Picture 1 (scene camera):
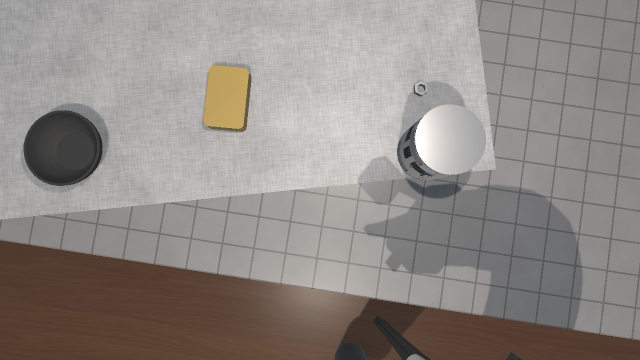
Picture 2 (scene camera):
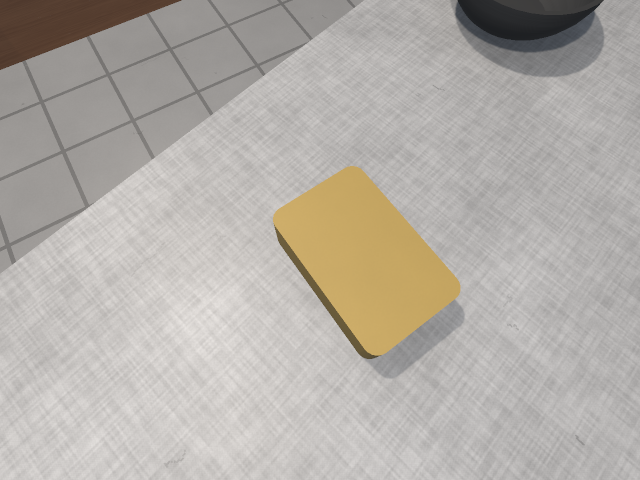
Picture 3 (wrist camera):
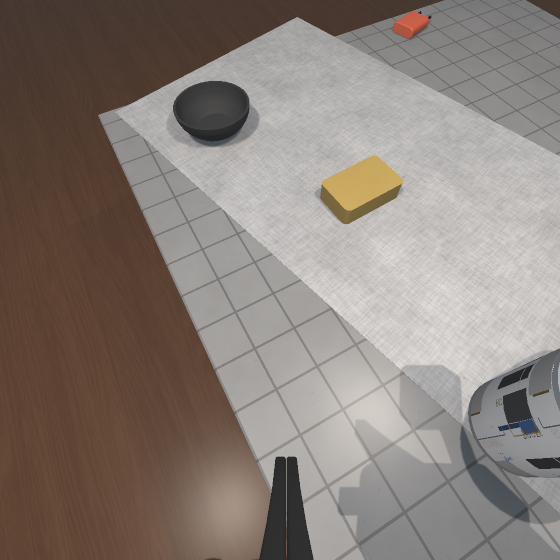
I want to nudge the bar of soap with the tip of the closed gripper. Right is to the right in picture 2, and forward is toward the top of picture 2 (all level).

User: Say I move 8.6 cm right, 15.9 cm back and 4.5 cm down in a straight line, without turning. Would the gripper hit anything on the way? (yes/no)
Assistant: no
